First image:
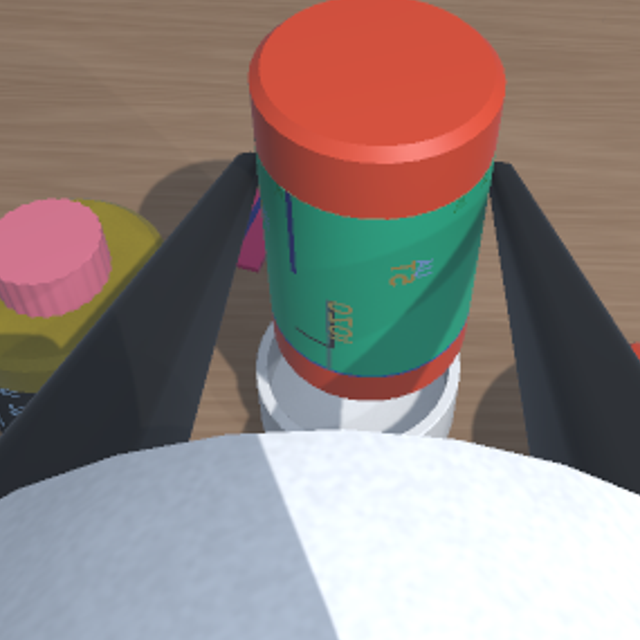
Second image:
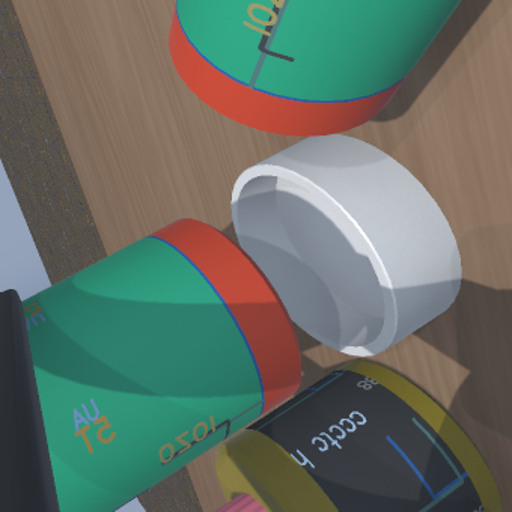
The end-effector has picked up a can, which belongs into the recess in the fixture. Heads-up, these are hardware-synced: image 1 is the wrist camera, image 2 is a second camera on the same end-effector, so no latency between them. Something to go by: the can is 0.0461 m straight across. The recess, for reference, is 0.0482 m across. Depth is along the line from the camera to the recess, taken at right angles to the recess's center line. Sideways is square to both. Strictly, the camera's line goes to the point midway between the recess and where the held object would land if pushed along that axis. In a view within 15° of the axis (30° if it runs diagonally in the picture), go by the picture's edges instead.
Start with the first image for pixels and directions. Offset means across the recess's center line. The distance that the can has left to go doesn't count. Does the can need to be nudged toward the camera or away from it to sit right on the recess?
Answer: Away from it
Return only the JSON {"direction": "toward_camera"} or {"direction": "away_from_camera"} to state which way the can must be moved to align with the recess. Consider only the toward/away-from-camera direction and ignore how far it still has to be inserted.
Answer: {"direction": "away_from_camera"}
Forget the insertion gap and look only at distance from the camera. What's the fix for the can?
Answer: Move it away from the camera.
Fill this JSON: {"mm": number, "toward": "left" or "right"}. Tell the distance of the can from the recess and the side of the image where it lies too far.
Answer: {"mm": 2.8, "toward": "right"}
